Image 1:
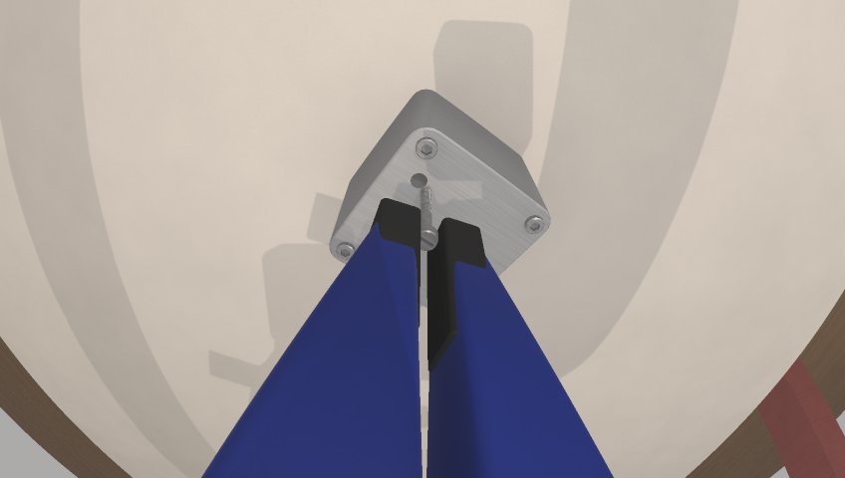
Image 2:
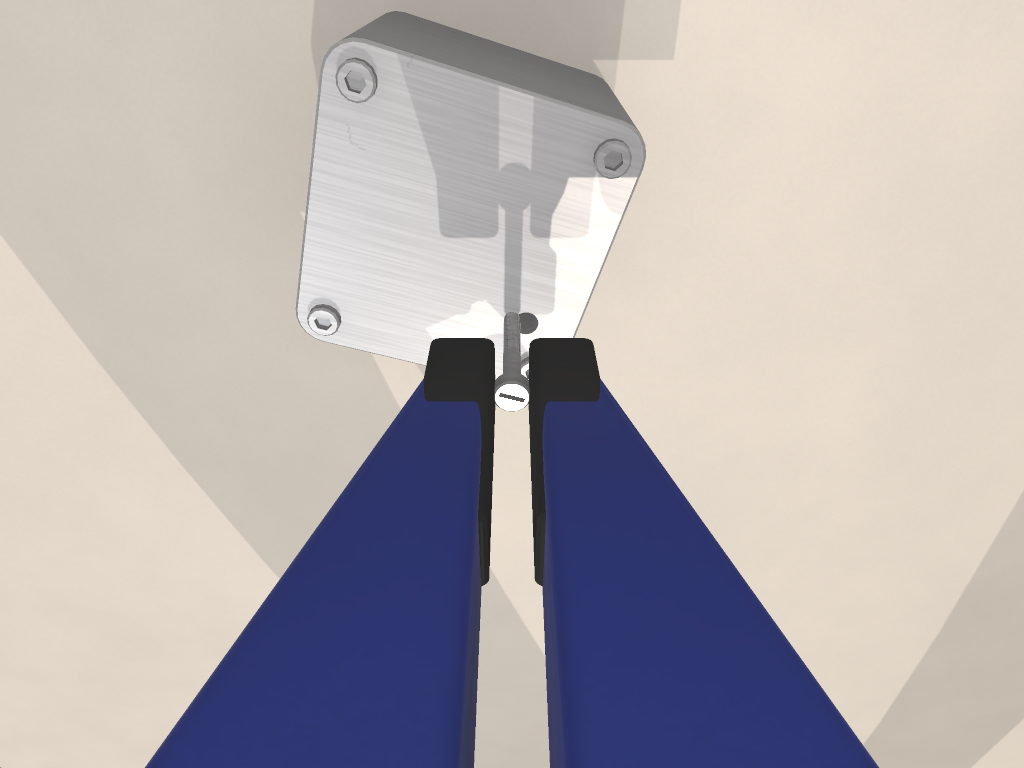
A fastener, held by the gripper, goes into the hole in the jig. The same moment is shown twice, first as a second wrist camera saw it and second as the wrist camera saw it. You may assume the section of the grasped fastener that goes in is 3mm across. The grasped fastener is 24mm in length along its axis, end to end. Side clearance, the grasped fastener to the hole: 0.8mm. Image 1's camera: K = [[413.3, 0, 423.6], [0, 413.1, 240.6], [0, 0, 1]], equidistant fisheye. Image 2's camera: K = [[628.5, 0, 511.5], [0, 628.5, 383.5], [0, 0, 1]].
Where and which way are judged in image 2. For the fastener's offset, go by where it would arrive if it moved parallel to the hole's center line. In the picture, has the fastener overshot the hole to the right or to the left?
It has overshot to the left.
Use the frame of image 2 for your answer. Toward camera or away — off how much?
2 mm toward the camera.
